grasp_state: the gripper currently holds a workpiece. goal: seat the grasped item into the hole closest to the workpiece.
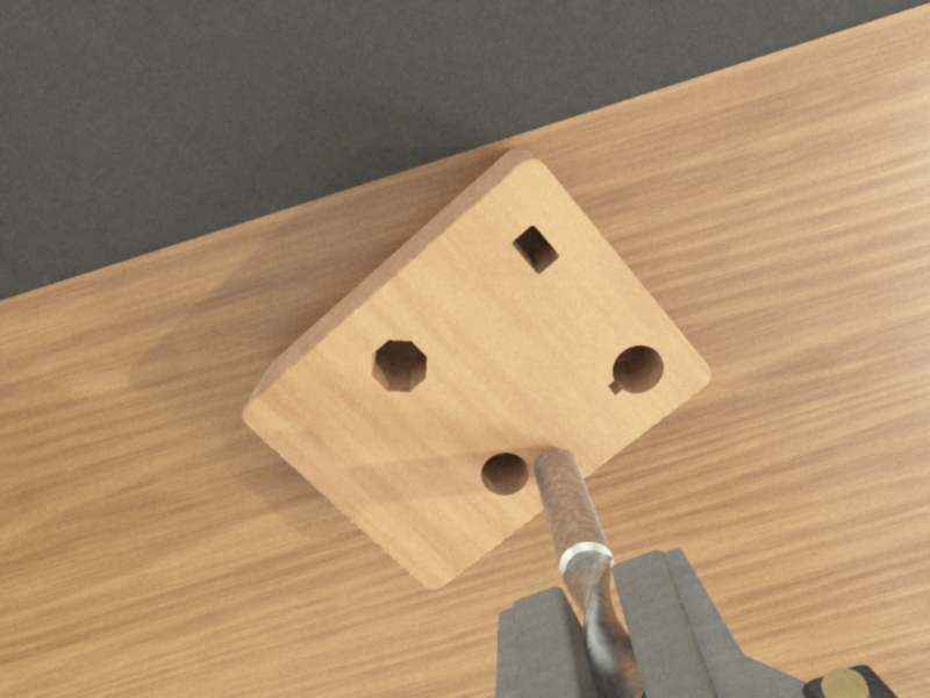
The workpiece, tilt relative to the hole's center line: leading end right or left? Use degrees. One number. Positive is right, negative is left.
-1
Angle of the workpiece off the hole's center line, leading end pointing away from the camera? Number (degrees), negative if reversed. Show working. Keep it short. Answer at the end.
Leading end at [554, 465]
50 mm back along its center line: [608, 634]
If it were straight, that would be at [601, 619]
The difference has a component of 17.0 px farther from the camera
At about 5.23 px/mm, that's 17.0 / 5.23 = 3.3 mm
Its tail end leans asin(3.3 / 50) = 4° that way, so its leading end points closer to the camera
Final answer: -4
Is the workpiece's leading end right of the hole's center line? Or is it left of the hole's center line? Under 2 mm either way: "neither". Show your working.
Leading end at [554, 465], hole at [504, 474]
Gap along the axis ≈ 0.4 mm
Pushed straight in, it lands at [554, 464]
Its miss has a component of 50.5 px right
Scale that way ≈ 4.6 px/mm
Offset = 50.5 / 4.6 = 11.0 mm
Final answer: Right
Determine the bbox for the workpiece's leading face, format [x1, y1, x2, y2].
[537, 449, 572, 480]
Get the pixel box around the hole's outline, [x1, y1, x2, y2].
[480, 452, 528, 495]
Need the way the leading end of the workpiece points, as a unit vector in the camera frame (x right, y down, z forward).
[-0.07, -0.39, 0.92]
